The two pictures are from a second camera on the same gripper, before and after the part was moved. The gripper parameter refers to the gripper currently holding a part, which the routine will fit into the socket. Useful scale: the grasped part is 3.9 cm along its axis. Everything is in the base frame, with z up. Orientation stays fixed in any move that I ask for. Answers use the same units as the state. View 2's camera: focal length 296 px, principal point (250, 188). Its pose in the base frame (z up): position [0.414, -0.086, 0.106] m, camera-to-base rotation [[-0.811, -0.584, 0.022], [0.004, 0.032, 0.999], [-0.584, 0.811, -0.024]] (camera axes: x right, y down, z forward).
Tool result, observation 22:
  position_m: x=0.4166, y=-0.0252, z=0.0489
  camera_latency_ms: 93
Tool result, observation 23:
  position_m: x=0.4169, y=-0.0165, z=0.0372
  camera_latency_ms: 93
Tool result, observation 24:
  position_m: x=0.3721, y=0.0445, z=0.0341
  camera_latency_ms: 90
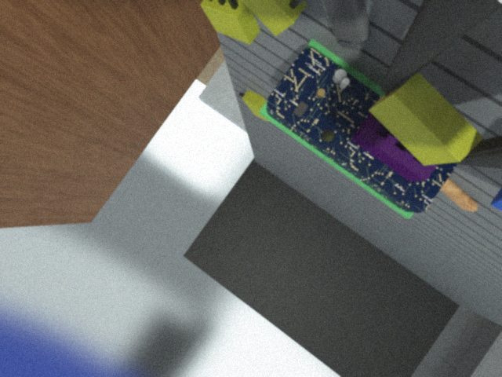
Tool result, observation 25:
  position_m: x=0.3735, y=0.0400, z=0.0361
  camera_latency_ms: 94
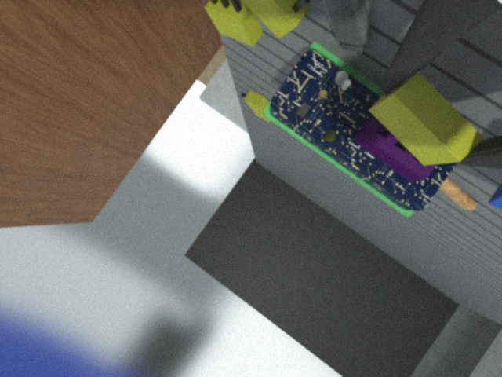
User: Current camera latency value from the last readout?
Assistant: 94 ms
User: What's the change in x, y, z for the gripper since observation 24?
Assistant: x=0.0014, y=-0.0045, z=0.0020
